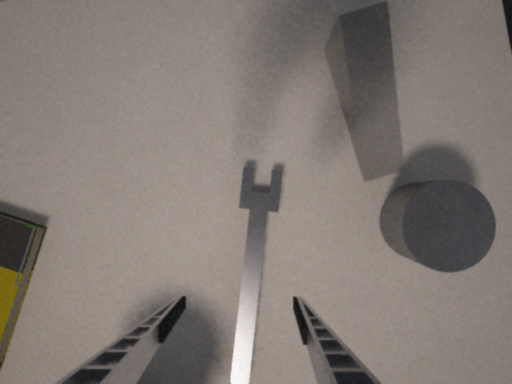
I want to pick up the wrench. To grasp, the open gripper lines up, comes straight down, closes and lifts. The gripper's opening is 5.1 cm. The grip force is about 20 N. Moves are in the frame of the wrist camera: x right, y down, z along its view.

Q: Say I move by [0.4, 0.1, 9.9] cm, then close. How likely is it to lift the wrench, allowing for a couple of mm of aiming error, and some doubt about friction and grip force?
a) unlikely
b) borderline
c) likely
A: c

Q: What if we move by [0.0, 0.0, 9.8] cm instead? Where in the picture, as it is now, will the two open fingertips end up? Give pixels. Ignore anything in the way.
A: [214, 257] and [278, 258]

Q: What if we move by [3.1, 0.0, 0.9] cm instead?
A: [250, 295] and [351, 296]
